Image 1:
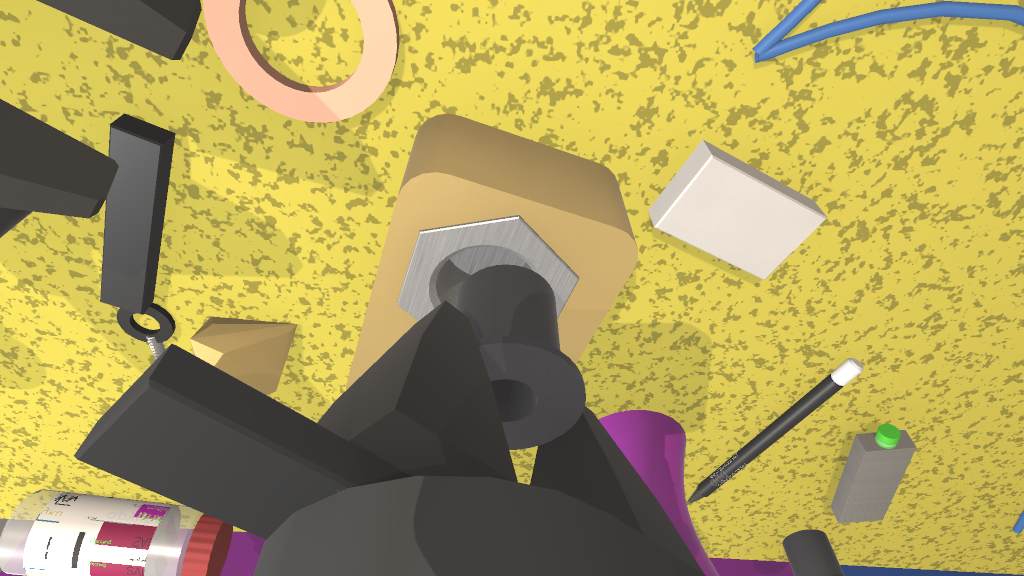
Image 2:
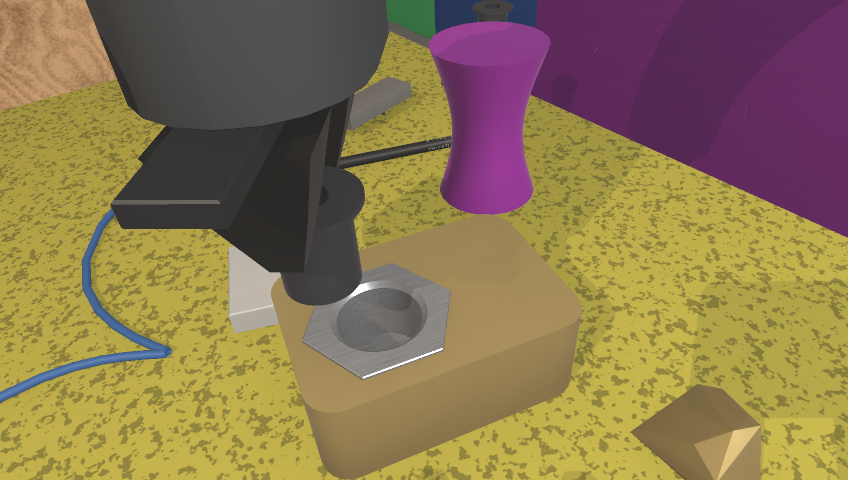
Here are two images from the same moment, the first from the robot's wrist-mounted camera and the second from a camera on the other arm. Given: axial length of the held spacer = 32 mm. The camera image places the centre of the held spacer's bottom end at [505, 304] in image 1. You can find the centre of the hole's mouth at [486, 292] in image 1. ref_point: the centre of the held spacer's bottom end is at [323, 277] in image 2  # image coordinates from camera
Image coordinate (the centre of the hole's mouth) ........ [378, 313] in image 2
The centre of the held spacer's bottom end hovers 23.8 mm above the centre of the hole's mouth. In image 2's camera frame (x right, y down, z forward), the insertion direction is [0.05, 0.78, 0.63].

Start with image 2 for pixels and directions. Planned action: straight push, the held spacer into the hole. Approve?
No. Shift the held spacer 16 mm to the right and 2 mm further from the camera. Then slide it straight in.
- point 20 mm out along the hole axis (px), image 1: [484, 338]
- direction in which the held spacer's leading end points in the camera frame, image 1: [0.00, -0.63, 0.78]
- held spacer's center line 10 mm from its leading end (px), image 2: [318, 254]
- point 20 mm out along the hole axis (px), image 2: [372, 272]
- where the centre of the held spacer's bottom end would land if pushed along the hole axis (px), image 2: [334, 327]
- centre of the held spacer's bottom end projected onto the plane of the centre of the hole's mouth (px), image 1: [506, 251]
